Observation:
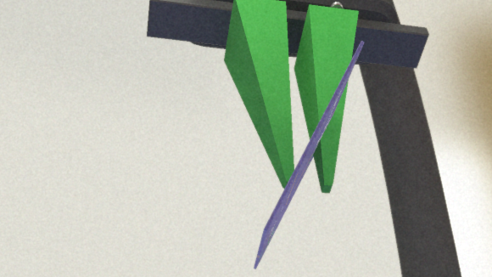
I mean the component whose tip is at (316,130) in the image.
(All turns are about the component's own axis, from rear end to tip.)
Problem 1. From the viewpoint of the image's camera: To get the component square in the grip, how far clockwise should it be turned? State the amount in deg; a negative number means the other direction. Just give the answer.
-24

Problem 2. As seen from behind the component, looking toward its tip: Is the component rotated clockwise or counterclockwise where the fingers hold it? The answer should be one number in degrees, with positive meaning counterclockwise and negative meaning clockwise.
+24

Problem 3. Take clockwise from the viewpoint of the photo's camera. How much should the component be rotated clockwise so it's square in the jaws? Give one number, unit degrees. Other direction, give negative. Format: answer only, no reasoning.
-24

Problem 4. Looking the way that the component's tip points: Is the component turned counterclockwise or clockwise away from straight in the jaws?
counterclockwise
